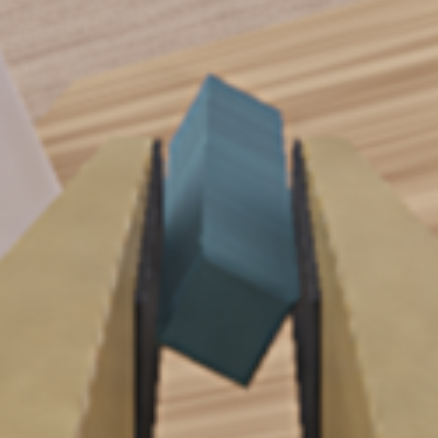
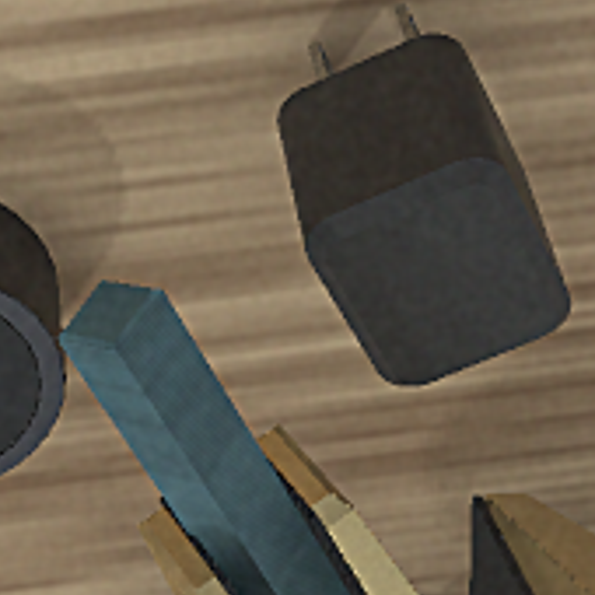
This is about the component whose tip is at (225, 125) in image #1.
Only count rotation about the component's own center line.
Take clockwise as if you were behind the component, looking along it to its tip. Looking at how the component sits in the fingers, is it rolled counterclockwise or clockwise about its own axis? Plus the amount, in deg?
Clockwise, 28 degrees

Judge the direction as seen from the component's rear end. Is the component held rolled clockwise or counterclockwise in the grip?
Clockwise
